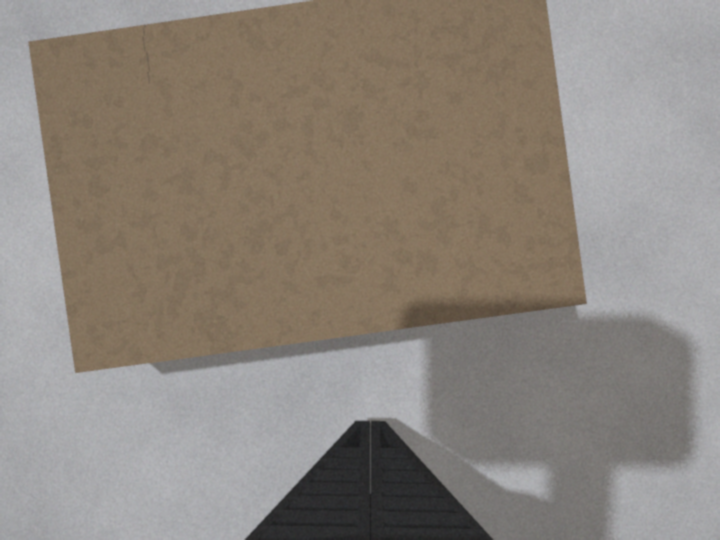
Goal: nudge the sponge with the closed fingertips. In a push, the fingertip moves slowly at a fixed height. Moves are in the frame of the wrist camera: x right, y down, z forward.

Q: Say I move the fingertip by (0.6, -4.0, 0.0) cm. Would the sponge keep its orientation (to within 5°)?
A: No

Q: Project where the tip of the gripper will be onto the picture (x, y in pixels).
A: (393, 261)

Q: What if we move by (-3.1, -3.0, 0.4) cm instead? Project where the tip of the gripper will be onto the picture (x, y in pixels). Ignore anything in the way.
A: (240, 304)

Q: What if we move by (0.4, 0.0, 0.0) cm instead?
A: (386, 432)
